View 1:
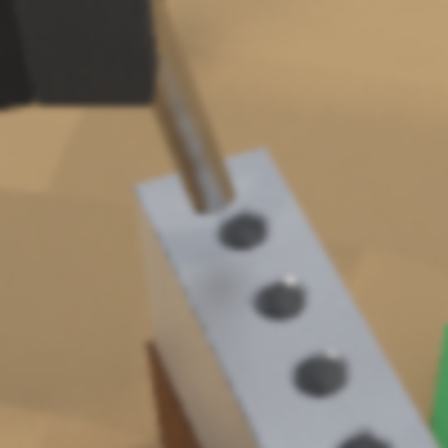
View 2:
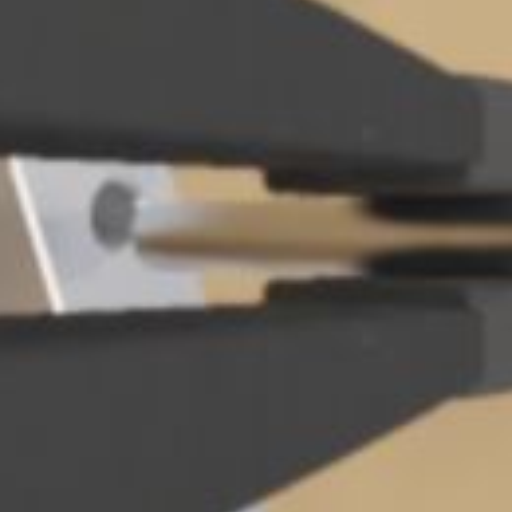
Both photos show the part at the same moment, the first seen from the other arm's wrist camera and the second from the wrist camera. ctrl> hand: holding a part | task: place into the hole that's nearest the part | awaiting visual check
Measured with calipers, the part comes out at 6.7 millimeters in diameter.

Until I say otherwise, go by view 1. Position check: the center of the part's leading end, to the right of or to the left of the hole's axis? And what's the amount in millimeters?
3.7 mm left

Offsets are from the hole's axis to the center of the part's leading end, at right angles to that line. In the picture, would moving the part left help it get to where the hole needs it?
No

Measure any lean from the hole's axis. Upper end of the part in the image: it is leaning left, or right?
left

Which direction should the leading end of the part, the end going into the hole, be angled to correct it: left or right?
left

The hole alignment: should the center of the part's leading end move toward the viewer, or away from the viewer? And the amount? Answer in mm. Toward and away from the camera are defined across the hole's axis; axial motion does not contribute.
1.8 mm away
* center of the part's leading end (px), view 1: (213, 198)
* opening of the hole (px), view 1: (242, 229)
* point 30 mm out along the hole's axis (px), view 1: (229, 68)
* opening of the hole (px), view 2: (118, 215)
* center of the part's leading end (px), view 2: (158, 236)
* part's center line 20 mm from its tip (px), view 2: (295, 236)
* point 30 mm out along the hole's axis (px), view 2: (360, 213)
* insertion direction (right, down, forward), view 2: [-0.84, 0.00, 0.55]
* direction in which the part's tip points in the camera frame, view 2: [-0.71, 0.00, 0.71]
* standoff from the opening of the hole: 8.5 mm
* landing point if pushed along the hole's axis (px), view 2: (94, 236)
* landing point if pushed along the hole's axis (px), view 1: (217, 240)

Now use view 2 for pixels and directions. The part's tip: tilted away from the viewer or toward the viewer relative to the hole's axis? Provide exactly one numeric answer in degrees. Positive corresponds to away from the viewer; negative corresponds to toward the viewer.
12

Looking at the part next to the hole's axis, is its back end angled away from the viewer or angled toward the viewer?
toward
